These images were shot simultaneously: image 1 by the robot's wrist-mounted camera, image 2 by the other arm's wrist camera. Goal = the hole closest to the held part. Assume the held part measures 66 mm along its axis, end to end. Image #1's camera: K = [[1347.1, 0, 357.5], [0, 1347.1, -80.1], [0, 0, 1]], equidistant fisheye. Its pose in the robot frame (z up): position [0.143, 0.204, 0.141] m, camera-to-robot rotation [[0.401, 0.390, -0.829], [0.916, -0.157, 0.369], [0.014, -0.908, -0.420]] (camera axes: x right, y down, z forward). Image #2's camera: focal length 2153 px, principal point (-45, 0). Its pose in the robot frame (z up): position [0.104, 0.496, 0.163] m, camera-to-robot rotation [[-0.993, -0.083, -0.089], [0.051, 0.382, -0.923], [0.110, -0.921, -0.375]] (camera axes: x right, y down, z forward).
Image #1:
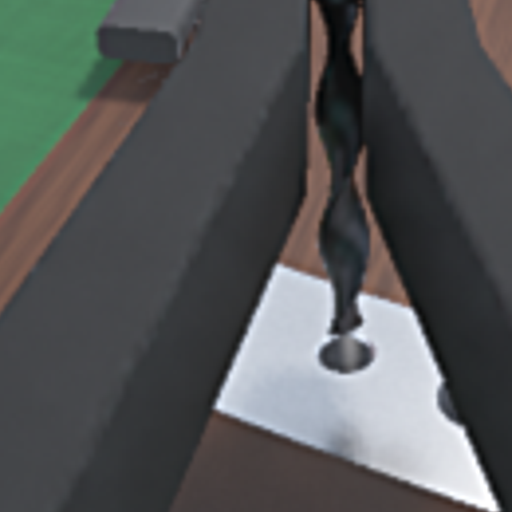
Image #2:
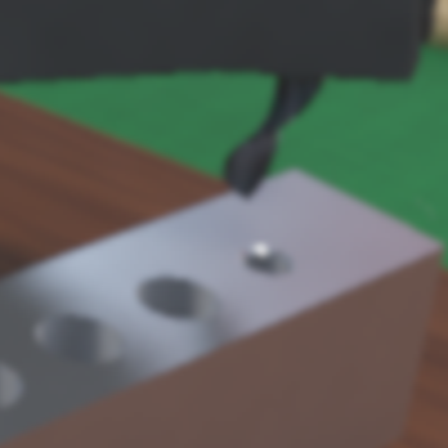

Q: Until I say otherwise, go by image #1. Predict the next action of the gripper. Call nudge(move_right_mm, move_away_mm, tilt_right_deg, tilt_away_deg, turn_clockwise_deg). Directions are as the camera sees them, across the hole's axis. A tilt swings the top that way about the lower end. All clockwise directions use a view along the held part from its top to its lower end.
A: nudge(0.0, 5.8, 2, -19, 0)
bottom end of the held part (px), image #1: (345, 327)
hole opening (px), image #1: (345, 352)
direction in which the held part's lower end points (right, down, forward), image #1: [0.02, 0.99, 0.11]
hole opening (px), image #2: (266, 261)
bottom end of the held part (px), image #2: (234, 186)
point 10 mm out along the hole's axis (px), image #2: (279, 193)
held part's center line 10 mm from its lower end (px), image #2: (271, 126)
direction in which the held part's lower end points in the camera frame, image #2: [-0.42, 0.81, 0.42]
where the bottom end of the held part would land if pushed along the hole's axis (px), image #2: (223, 249)
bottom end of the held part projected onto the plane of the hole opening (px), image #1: (345, 386)
